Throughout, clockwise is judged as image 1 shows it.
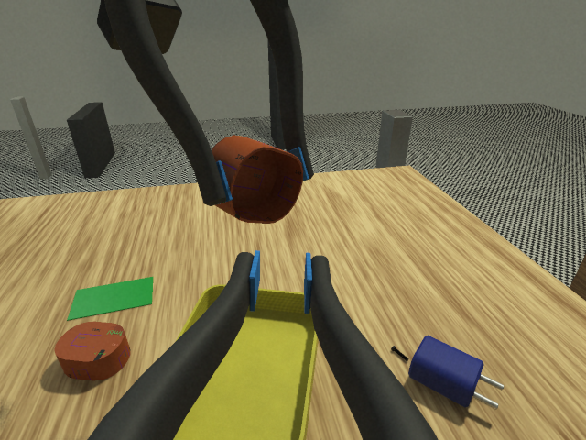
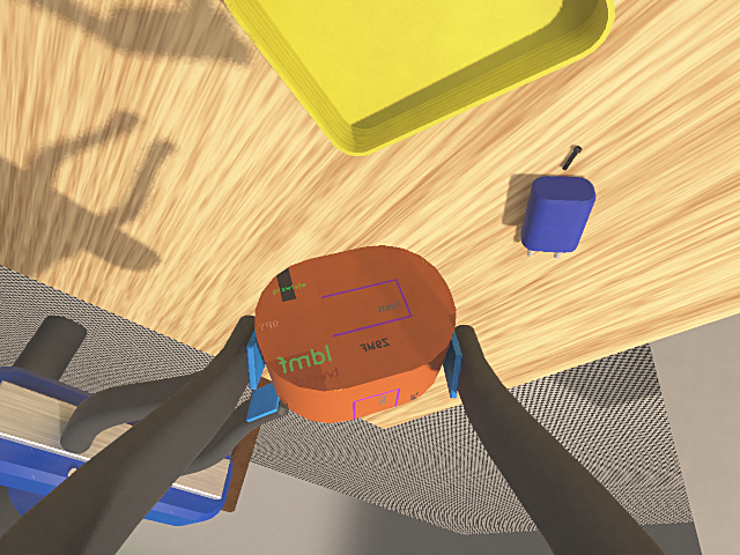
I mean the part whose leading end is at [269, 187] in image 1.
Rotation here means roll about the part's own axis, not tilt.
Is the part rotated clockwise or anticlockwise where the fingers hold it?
clockwise
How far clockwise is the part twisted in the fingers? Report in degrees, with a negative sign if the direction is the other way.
+19.1
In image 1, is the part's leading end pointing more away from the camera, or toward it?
toward
